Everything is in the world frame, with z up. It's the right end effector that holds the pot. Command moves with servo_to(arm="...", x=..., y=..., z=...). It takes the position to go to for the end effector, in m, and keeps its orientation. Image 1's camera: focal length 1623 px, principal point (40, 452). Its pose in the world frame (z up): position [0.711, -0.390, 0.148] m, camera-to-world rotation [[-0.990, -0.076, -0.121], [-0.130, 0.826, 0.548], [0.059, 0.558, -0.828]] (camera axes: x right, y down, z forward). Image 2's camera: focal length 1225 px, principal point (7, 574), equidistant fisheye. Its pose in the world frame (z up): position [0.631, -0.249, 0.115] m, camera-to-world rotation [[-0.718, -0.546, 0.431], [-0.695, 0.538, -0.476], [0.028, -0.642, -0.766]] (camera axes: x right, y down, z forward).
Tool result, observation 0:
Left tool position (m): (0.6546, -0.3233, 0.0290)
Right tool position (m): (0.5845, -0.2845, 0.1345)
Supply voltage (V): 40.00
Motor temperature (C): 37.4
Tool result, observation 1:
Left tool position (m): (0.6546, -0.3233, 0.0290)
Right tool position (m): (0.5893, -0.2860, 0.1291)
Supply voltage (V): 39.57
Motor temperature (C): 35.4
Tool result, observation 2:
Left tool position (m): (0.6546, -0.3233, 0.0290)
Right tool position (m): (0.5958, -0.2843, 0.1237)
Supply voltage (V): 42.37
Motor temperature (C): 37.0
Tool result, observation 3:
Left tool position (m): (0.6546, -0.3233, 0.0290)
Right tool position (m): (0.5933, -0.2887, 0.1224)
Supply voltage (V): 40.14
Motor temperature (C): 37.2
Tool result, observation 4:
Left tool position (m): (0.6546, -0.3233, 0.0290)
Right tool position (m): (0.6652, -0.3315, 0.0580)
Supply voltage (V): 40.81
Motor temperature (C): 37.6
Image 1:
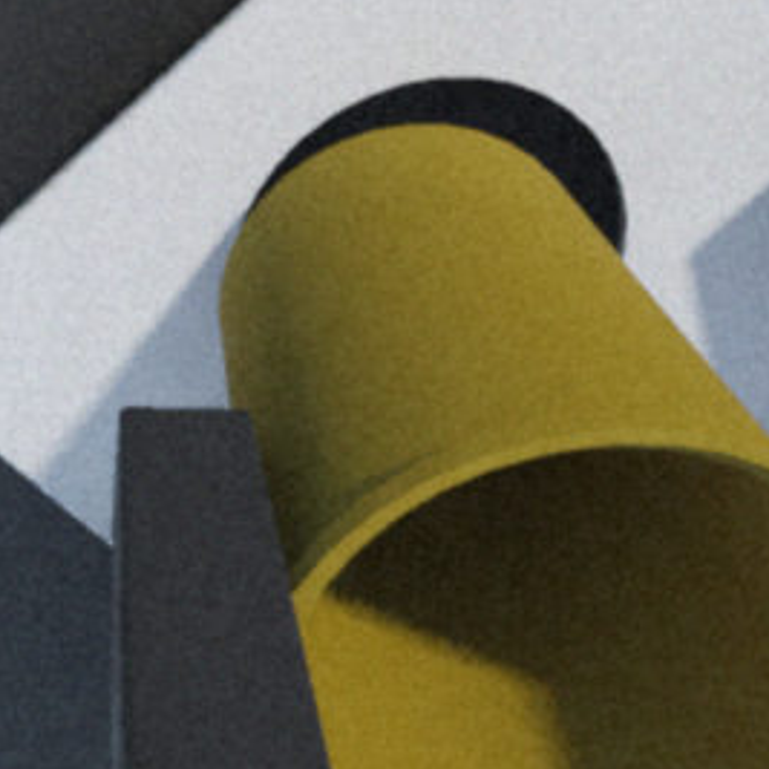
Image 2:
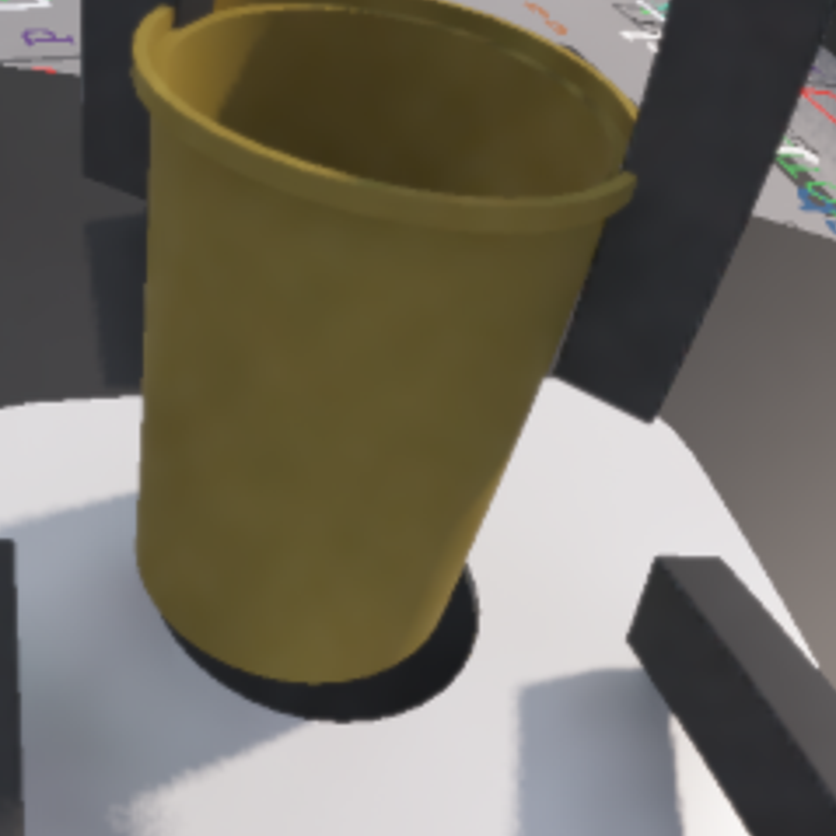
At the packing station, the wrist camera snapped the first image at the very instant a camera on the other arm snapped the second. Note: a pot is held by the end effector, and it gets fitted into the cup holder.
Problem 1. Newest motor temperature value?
37.6 C
